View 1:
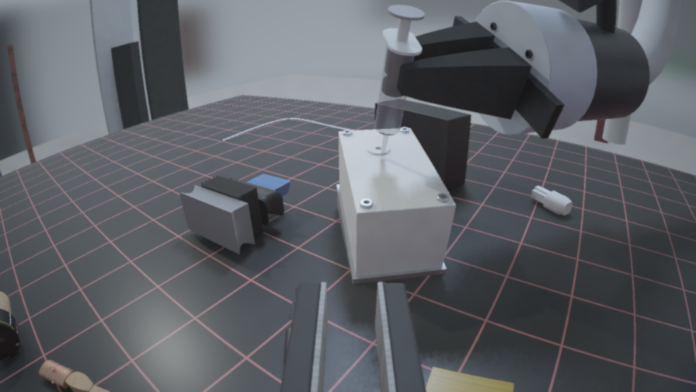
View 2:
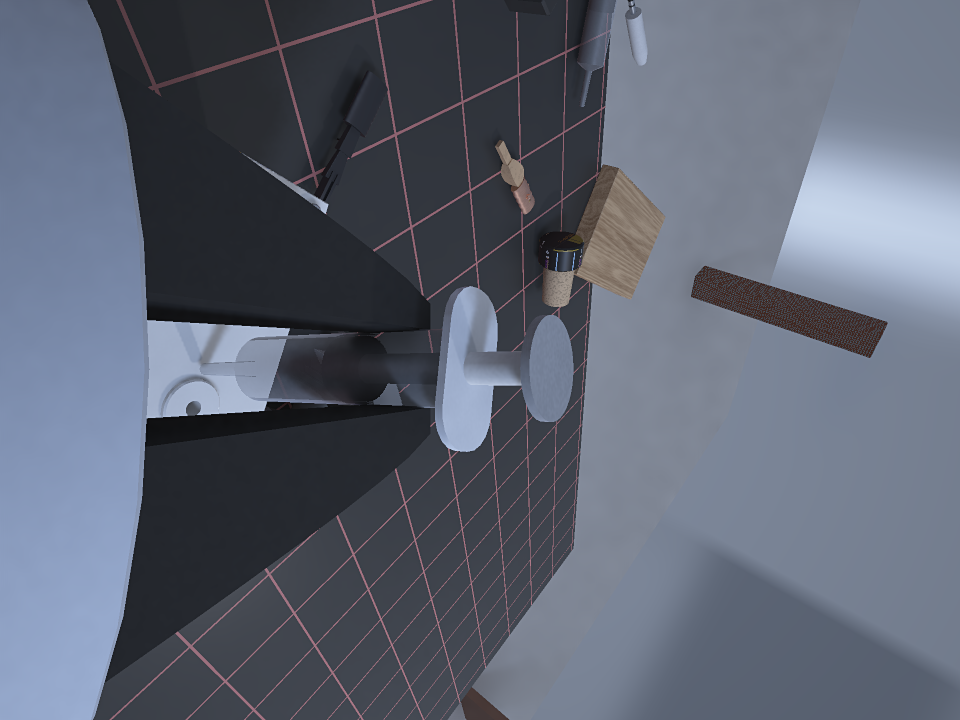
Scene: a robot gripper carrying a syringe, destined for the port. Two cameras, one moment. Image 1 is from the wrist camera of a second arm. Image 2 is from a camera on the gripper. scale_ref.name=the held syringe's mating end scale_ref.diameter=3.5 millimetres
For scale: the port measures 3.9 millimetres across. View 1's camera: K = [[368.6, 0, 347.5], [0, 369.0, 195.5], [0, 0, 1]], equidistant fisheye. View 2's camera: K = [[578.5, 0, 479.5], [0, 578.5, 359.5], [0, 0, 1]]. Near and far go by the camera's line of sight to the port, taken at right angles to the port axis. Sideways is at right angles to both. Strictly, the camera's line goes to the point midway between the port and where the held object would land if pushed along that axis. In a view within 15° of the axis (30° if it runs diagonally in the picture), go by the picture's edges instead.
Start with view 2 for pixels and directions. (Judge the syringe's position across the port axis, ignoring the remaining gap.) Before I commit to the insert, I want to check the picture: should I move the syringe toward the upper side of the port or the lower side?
Move it toward the lower side in the picture.

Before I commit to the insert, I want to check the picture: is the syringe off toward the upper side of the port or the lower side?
It's off toward the upper side in the picture.

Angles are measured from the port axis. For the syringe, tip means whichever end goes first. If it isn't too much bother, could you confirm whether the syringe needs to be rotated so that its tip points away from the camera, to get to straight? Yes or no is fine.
No

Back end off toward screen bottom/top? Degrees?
Toward screen top, 12°

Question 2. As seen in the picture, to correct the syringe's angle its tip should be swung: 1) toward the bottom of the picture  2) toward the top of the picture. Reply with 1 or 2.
2

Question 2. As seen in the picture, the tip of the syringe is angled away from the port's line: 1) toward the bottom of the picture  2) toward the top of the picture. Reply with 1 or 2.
1
